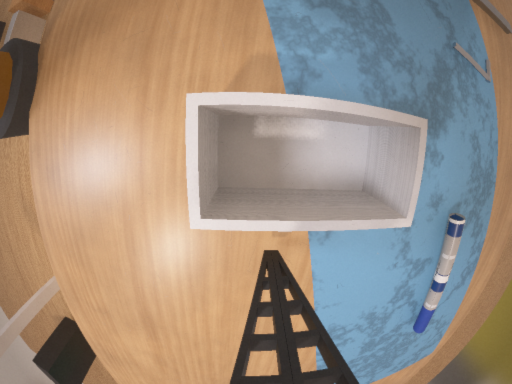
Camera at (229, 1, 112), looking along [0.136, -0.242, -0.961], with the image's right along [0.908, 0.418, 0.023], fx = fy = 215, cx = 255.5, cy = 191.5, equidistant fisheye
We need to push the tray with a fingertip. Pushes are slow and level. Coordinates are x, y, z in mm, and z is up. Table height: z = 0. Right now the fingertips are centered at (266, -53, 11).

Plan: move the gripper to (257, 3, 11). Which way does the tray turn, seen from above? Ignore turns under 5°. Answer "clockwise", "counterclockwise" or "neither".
neither
